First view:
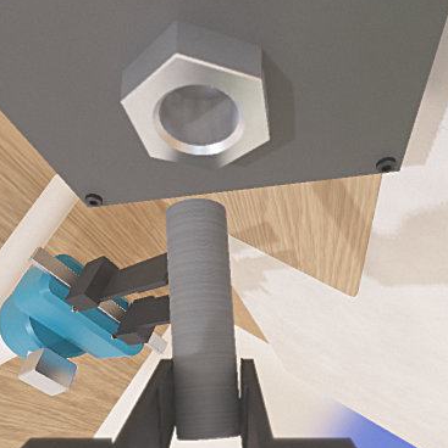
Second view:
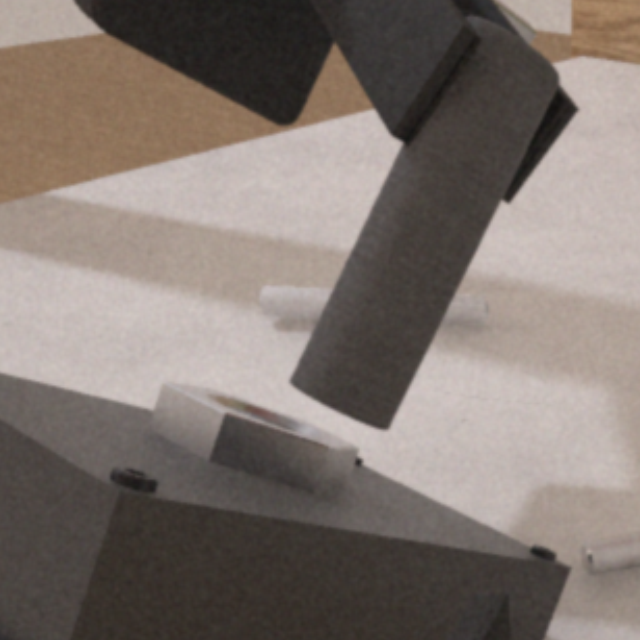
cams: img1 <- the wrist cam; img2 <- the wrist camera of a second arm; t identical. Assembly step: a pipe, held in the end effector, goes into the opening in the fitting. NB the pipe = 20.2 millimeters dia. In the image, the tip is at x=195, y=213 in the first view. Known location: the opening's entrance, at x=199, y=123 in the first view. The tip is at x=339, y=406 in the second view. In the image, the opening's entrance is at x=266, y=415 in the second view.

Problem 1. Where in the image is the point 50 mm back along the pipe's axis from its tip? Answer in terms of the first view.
x=204, y=362
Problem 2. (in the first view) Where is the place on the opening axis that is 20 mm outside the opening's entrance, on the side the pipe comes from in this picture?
x=198, y=188
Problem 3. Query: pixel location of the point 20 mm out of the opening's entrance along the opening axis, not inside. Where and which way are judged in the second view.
x=297, y=326
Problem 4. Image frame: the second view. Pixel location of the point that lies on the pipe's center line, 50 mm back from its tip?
x=456, y=165
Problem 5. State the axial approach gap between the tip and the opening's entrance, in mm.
9.2 mm
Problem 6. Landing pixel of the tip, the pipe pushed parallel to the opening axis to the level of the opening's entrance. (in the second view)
x=323, y=451
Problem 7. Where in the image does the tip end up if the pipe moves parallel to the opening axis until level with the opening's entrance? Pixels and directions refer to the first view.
x=196, y=189
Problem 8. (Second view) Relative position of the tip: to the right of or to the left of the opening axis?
Right
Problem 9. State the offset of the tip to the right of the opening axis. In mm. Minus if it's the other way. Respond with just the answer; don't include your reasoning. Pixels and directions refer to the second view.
12.5
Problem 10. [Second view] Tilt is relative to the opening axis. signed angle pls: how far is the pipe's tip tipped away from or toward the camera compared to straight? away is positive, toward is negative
+2.8°
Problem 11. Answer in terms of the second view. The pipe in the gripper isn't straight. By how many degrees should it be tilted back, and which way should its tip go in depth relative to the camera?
2.8°, tip toward the camera
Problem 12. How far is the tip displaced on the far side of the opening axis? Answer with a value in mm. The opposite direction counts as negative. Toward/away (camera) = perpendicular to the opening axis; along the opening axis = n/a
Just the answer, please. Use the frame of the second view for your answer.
-26.9
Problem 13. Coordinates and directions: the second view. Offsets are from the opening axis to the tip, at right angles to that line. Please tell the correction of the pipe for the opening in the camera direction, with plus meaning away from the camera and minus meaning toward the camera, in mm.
+26.9 mm
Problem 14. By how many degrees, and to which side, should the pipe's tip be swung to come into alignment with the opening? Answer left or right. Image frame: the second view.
6.0 degrees, right
